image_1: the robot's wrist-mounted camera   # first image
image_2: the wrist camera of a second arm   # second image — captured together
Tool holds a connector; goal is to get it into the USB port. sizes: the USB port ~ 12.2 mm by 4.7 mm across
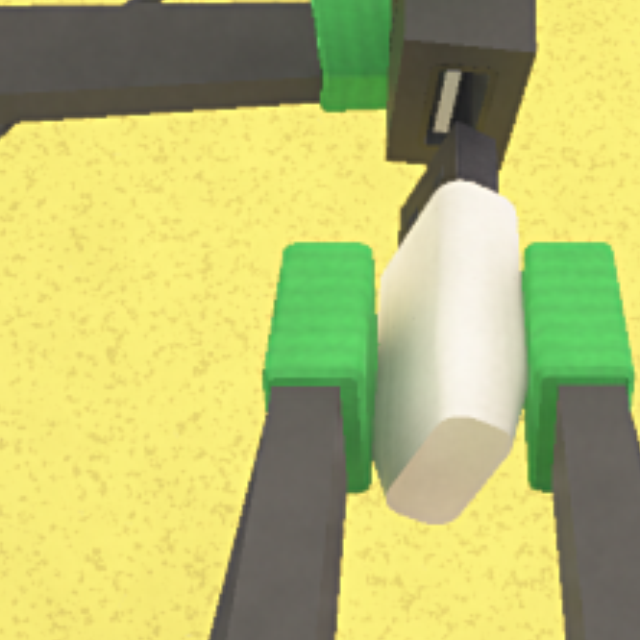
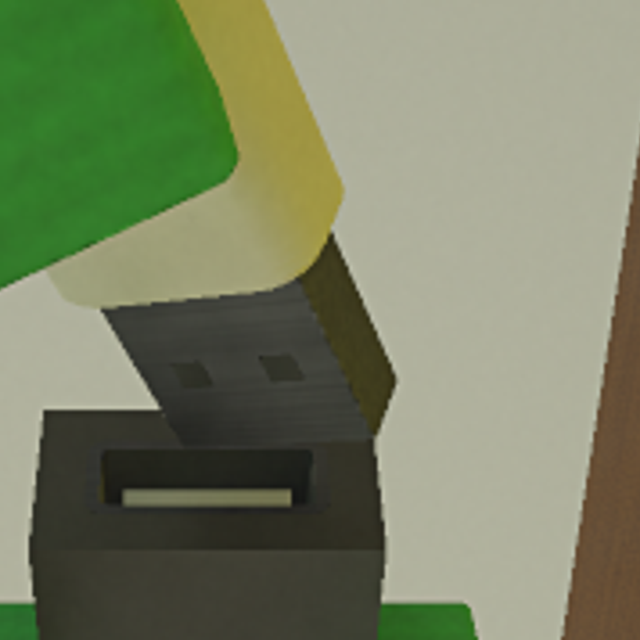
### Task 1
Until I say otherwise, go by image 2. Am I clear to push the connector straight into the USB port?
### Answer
No. Swing the connector's back end 24° right and 3° to the far side, pivoting on its tip. Turn it 21° counterclockwise, as seen from its back end. Move the connector 4.5 mm left. Then push it straight in.

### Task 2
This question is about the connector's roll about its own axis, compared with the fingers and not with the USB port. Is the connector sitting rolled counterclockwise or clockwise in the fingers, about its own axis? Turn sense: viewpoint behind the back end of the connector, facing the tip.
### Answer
clockwise
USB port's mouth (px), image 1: (456, 110)
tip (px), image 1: (446, 175)
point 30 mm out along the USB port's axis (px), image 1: (453, 395)
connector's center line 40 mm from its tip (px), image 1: (447, 471)
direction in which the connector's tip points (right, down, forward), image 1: [-0.02, -0.63, 0.78]
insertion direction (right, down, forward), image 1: [0.00, -0.89, 0.46]
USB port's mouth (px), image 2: (207, 477)
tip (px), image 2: (289, 416)
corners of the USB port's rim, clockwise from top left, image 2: (102, 450), (312, 450), (316, 504), (98, 504)
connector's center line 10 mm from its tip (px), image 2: (216, 278)
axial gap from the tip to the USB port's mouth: 4.6 mm
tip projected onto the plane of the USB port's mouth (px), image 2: (286, 479)
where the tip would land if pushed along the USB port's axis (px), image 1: (447, 137)
